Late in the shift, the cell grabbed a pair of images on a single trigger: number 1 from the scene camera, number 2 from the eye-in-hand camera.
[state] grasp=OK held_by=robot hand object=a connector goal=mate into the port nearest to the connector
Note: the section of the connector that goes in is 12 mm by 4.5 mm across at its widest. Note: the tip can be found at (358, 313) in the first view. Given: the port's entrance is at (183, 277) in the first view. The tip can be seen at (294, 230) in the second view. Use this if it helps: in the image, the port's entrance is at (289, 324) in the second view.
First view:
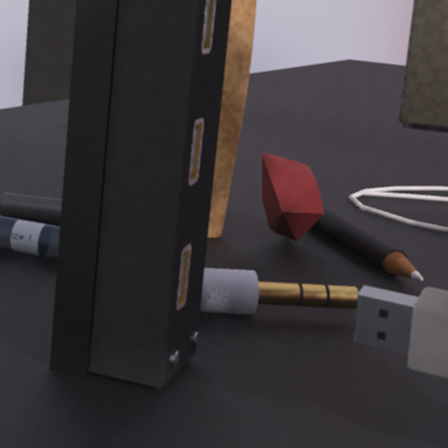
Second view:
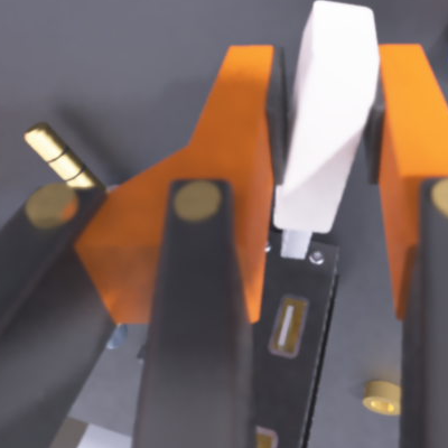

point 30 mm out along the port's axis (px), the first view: (316, 302)
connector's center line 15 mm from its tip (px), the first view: (430, 330)
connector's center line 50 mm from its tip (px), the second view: (344, 32)
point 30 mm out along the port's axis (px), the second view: (293, 258)
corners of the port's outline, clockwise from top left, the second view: (286, 297), (305, 302), (293, 354), (272, 348)
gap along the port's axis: 39.1 mm
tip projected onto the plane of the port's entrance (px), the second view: (288, 321)
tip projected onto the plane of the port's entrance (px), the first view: (183, 279)
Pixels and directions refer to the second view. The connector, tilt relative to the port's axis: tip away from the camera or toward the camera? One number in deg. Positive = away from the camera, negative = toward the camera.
1
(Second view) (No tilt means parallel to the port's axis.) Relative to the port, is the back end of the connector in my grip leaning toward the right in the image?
Yes
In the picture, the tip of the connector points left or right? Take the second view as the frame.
left
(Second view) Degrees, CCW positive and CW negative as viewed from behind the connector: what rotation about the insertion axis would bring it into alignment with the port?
-12°
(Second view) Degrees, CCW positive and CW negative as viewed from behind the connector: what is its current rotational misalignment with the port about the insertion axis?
12°
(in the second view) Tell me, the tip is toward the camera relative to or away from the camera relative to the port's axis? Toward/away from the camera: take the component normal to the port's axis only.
away
